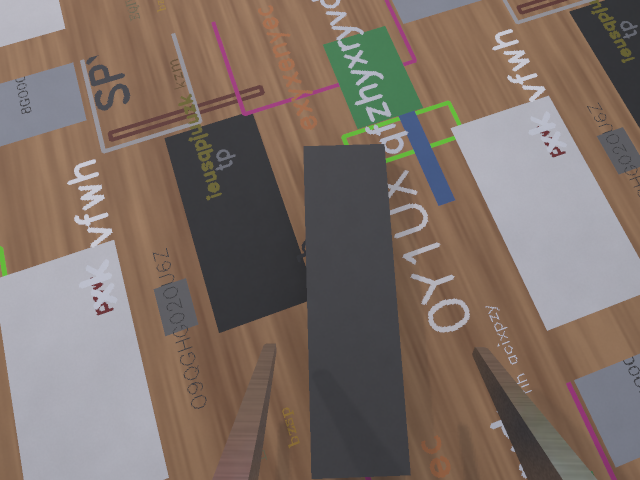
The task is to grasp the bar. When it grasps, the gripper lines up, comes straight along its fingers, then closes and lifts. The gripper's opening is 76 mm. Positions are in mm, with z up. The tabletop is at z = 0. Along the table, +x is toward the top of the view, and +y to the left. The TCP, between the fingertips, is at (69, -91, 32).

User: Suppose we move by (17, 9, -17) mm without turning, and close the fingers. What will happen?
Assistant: It's held firmly, and lifts cleanly.

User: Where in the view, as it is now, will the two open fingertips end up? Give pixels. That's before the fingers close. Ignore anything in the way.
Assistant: (262, 302) and (430, 305)

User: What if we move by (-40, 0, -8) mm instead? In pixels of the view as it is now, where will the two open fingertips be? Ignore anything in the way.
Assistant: (276, 452) and (472, 455)

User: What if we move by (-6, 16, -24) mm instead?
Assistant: (248, 353) and (414, 356)
